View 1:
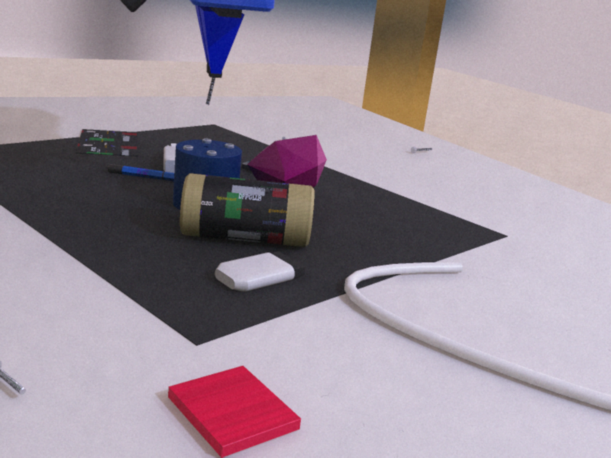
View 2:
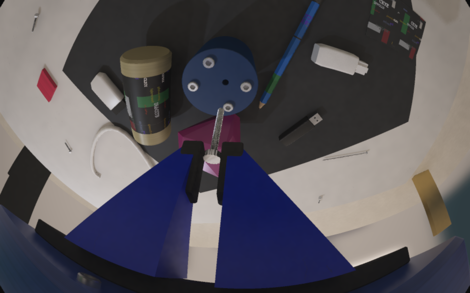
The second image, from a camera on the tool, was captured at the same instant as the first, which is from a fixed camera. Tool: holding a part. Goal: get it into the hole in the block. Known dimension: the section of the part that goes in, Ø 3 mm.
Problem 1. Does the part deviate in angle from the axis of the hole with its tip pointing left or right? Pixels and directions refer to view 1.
left
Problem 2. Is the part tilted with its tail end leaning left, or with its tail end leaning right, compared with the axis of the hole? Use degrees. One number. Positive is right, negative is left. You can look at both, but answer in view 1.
9
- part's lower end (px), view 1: [207, 104]
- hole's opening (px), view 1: [205, 146]
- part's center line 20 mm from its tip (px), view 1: [213, 77]
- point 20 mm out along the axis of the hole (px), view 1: [207, 120]
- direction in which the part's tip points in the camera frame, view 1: [-0.28, 0.90, 0.35]
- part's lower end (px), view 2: [221, 109]
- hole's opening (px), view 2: [225, 82]
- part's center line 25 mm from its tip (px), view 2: [212, 155]
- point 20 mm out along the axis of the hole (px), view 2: [222, 98]
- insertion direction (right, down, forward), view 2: [0.03, -0.73, 0.69]
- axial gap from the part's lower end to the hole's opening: 31.9 mm
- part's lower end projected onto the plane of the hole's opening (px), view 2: [226, 81]
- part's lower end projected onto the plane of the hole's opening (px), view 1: [204, 146]
